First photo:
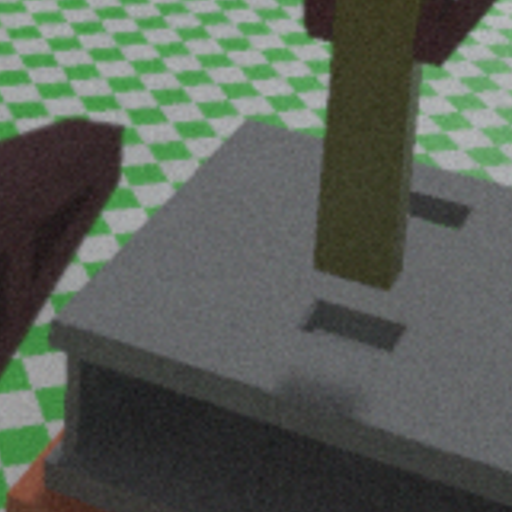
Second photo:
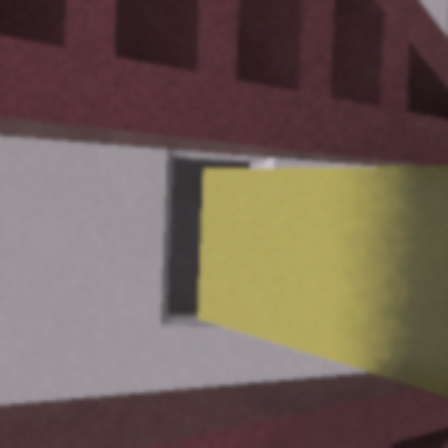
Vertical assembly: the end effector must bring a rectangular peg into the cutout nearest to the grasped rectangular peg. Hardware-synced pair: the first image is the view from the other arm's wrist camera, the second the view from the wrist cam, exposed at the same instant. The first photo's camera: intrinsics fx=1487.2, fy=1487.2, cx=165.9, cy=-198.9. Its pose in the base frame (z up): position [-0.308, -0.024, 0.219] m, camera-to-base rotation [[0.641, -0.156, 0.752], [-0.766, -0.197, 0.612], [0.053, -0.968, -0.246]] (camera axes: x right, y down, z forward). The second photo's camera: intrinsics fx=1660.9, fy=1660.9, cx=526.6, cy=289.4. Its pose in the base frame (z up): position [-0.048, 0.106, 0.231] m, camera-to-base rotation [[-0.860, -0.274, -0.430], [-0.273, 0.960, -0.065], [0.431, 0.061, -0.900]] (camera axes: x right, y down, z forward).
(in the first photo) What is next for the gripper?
Shift the rectangular peg 1.0 mm toward the viewer. Then push it straight in.
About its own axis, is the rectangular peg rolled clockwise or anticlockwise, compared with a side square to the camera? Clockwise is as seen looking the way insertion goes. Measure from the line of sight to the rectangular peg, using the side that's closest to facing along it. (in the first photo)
clockwise
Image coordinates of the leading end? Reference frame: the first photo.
x=357, y=273
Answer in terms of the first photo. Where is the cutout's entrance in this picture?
x=352, y=327
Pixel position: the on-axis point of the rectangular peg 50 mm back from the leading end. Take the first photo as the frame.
x=380, y=20
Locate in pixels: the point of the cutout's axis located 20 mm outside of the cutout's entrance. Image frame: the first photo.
x=361, y=230
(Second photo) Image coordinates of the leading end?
x=236, y=245
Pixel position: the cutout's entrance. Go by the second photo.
x=218, y=238
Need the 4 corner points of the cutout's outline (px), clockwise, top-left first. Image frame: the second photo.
x=175, y=156, x=266, y=161, x=259, y=319, x=169, y=317
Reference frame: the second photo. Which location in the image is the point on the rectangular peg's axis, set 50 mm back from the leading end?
x=425, y=271
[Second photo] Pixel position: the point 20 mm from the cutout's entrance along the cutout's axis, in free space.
x=273, y=246
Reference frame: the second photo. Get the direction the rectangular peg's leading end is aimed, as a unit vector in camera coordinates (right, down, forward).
[-0.43, -0.06, 0.90]
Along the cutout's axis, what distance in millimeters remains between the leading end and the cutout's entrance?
10.7 mm
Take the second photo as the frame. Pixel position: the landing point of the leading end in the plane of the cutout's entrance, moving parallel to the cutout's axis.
x=209, y=241
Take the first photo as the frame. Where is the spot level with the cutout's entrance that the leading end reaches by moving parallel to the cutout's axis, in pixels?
x=352, y=324
